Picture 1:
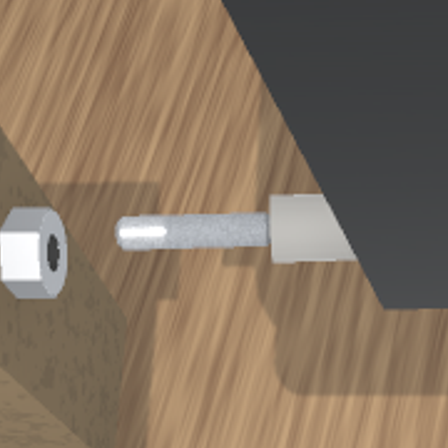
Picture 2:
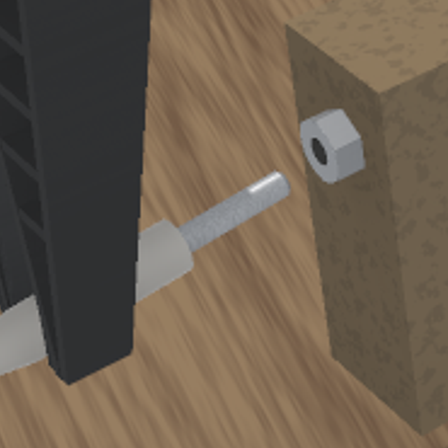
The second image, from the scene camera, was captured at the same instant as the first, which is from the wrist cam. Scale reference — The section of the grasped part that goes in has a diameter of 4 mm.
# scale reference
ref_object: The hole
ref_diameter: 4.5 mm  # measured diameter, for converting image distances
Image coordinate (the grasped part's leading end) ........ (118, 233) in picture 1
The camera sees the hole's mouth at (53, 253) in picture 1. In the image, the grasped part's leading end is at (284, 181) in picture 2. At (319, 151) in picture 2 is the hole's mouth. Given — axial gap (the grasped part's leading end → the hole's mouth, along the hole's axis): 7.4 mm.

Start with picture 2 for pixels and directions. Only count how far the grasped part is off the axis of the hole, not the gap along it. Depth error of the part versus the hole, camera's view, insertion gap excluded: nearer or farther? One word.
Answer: nearer
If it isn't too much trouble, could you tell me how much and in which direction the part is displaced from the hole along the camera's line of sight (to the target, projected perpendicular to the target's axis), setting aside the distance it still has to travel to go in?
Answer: 2 mm toward the camera
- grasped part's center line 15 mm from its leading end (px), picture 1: (246, 229)
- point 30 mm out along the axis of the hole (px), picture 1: (309, 248)
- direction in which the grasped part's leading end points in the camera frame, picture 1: [-1.00, 0.03, -0.06]
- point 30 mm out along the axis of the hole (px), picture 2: (133, 241)
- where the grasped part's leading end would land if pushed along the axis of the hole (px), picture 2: (328, 160)
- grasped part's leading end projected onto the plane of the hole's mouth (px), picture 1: (56, 234)
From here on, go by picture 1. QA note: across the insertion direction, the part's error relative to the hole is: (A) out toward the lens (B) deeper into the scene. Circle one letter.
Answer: B
